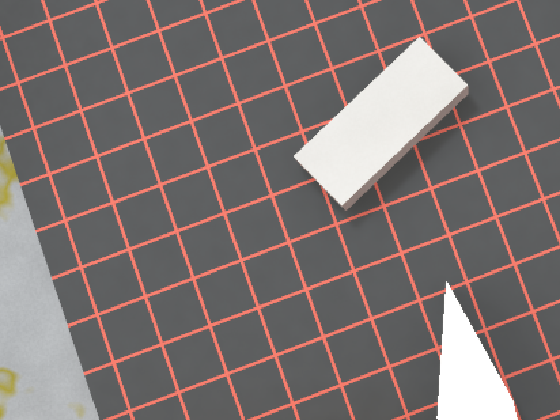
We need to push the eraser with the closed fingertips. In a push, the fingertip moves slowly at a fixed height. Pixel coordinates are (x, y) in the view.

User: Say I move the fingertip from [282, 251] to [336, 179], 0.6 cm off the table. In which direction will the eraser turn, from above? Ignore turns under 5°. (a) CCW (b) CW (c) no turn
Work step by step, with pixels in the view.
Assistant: In the view, it goes mostly up.
The center of mass is at [382, 124].
The push's line passes through the center of mass.
Pushing up, through the center of mass, slides it with almost no turn.
Answer: c
